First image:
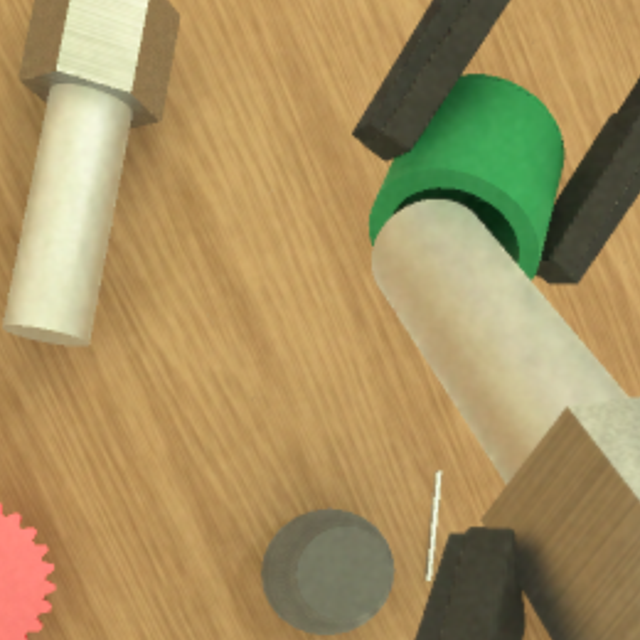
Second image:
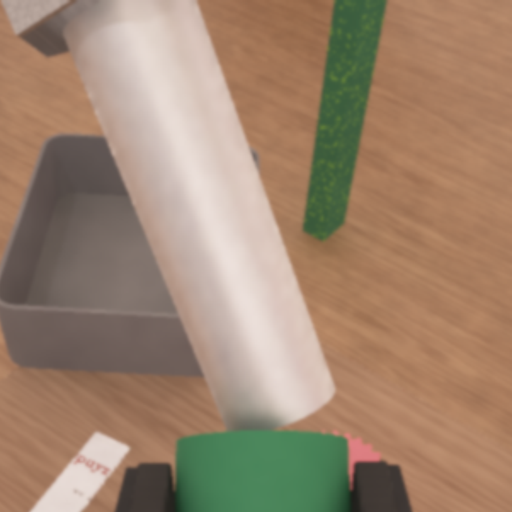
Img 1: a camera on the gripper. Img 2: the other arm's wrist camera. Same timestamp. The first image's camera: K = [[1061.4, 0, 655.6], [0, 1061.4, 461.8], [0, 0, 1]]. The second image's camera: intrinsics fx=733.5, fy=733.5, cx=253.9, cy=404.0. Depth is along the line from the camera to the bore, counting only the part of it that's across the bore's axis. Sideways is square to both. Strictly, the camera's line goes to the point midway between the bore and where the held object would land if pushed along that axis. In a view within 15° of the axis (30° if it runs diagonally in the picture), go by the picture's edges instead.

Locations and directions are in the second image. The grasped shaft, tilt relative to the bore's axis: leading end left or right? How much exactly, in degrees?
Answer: 20° right
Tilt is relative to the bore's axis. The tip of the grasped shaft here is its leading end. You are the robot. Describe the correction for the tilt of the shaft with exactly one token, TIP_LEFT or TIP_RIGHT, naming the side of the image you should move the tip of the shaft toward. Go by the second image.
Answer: TIP_LEFT
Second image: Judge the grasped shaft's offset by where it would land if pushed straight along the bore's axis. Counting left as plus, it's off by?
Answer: -4 mm
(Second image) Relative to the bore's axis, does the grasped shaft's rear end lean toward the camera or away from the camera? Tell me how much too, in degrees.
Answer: 28° toward
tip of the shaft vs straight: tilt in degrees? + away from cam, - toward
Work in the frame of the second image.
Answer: +28°
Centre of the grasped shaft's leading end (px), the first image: (430, 255)
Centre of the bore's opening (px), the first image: (454, 244)
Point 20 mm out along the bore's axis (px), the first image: (433, 305)
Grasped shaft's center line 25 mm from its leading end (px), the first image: (476, 317)
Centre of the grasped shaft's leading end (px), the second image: (279, 407)
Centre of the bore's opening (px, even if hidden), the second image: (262, 441)
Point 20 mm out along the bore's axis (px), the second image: (261, 347)
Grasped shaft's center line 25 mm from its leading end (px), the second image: (236, 295)
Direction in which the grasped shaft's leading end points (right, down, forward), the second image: [0.35, 0.89, 0.29]
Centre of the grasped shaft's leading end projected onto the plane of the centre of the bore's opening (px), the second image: (280, 441)
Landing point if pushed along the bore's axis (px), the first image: (438, 233)
